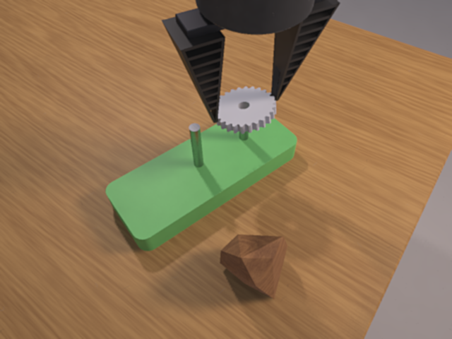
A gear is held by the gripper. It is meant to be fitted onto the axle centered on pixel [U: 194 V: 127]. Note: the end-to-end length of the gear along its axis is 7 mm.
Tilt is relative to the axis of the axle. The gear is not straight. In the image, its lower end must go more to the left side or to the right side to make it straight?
left
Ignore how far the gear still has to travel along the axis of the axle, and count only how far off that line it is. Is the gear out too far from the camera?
Yes
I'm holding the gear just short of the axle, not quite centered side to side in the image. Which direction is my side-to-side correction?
Leftward.
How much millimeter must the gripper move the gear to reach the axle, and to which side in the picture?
42.4 mm to the left
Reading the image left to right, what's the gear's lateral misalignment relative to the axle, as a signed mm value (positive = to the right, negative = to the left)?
+42.4 mm
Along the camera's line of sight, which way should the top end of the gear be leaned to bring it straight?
Toward the camera
